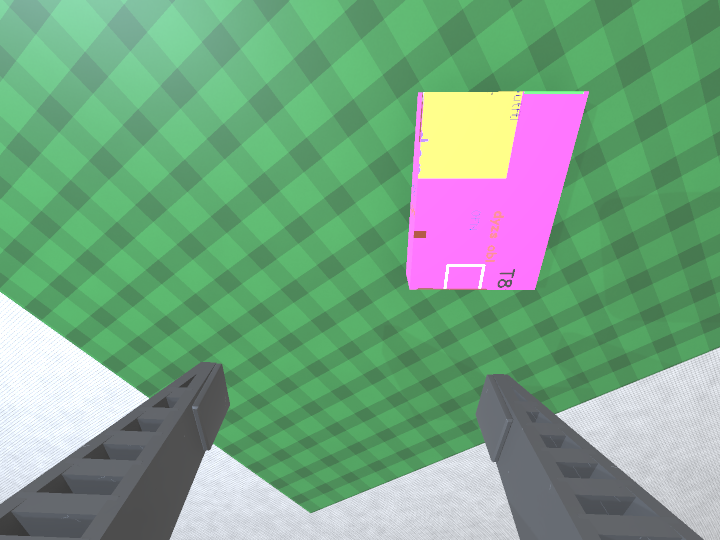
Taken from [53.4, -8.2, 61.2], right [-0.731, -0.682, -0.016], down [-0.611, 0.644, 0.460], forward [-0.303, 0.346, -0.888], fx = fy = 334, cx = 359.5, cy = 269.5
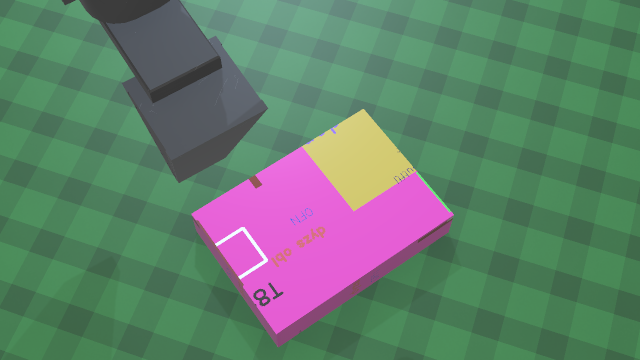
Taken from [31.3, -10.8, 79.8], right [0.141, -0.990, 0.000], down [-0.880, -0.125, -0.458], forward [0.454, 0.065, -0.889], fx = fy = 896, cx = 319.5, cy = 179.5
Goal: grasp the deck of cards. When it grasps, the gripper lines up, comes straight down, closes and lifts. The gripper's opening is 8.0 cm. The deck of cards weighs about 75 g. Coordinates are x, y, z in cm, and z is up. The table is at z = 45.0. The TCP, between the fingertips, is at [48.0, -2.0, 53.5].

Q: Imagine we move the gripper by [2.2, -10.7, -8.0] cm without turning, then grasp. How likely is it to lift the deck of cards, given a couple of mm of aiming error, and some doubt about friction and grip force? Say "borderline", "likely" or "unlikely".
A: unlikely

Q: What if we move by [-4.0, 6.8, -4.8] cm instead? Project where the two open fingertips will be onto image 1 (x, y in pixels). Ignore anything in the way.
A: [254, 420] and [399, 426]

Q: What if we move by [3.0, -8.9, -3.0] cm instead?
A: [349, 74] and [638, 87]

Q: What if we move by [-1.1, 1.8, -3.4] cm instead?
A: [255, 359] and [439, 367]

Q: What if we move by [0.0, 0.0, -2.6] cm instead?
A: [251, 333] and [460, 341]
